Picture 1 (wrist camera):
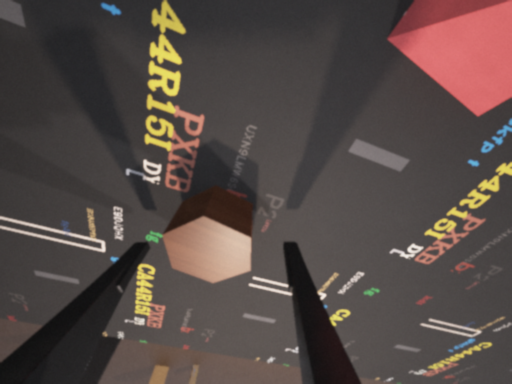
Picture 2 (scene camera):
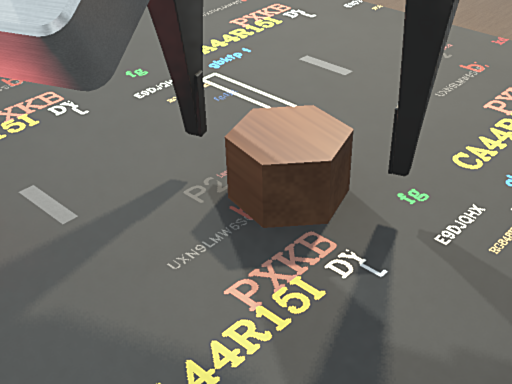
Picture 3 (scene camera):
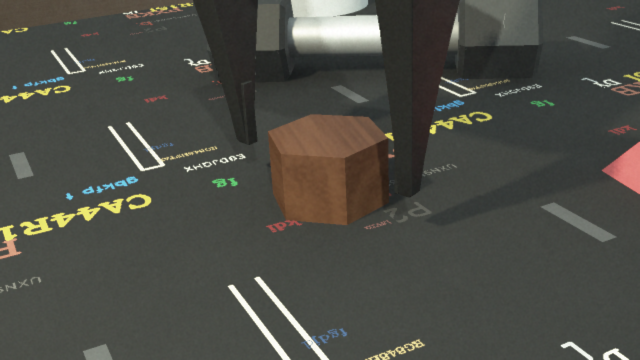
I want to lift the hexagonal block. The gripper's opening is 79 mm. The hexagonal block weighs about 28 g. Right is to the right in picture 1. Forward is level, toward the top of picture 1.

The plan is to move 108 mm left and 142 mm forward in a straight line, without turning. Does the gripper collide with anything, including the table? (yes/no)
yes
